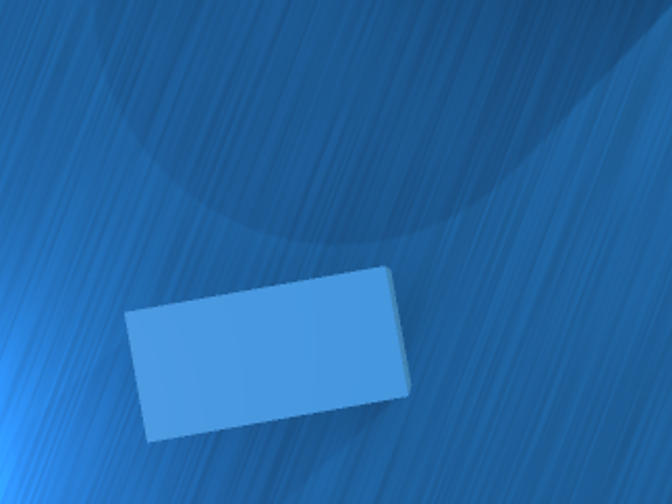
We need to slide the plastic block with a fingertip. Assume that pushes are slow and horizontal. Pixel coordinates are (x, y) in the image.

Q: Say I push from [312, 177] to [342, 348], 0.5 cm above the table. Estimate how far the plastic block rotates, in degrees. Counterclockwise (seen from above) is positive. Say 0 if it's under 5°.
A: -40
